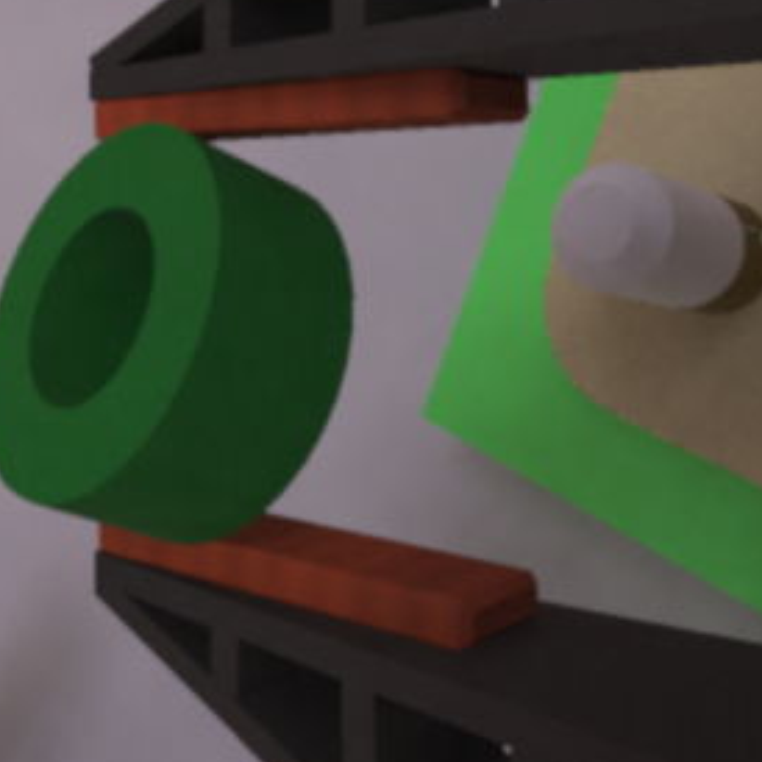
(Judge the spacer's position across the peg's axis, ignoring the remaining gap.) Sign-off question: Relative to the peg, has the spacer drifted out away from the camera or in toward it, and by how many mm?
In toward the camera, 4.5 mm
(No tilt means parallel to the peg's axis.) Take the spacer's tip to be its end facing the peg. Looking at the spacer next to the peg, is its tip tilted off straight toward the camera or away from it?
Its tip is tilted off toward the camera.
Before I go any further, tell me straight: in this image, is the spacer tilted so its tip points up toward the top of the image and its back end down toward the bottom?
No
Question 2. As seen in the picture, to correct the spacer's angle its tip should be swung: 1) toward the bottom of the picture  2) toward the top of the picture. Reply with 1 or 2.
2
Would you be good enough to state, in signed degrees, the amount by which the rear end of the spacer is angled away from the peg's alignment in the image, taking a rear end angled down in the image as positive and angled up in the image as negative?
-11°
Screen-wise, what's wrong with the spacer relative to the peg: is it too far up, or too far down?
It's too far down on the screen.
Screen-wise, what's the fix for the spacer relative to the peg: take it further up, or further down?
Take it further up on the screen.
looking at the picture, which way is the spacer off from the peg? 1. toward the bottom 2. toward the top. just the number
1
